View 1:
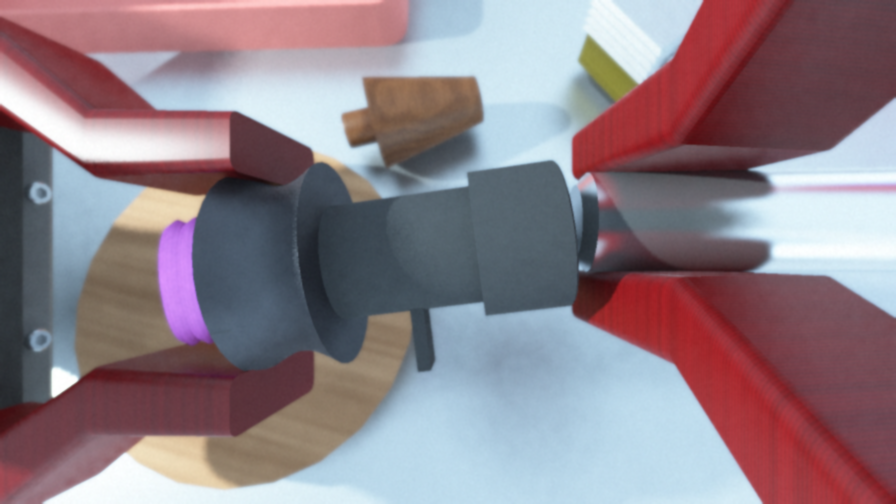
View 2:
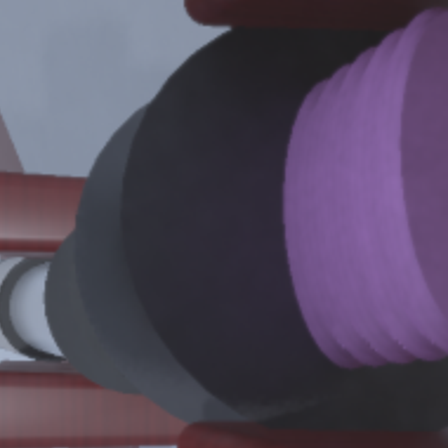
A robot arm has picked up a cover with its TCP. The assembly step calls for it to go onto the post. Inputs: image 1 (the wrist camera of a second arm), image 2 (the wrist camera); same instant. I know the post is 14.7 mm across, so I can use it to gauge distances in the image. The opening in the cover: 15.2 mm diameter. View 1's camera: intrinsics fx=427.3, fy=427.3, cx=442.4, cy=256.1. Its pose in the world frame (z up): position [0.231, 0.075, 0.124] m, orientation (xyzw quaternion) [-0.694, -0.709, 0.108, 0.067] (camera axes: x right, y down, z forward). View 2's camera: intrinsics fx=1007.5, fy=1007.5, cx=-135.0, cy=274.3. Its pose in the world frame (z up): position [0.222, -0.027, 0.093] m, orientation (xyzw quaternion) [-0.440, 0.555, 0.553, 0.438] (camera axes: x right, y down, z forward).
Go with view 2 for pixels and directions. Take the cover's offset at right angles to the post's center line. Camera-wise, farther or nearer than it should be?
Nearer
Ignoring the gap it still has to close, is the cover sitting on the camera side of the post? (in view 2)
Yes
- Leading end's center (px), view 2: (136, 300)
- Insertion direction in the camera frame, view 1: [1.00, 0.00, -0.09]
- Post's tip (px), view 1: (573, 222)
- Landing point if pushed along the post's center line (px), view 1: (575, 233)
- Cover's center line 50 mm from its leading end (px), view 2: (365, 211)
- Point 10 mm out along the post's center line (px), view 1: (506, 223)
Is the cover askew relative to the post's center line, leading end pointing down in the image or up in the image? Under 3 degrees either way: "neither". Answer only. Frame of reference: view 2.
Down
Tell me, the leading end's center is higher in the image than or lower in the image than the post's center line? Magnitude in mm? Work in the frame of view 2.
Higher, 2 mm
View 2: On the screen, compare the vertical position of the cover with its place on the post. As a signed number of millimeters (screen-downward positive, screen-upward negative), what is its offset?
-2 mm
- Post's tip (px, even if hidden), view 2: (142, 314)
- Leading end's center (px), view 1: (560, 233)
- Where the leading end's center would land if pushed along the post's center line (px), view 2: (130, 300)
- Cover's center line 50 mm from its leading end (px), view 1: (240, 275)
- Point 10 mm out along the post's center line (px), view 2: (171, 317)
